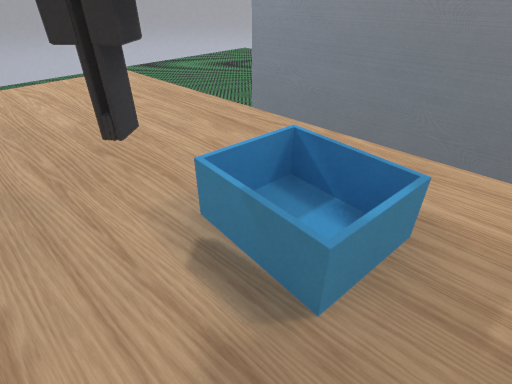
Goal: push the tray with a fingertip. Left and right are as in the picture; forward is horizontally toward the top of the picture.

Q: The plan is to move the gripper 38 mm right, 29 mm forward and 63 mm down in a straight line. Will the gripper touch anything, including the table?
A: Yes.
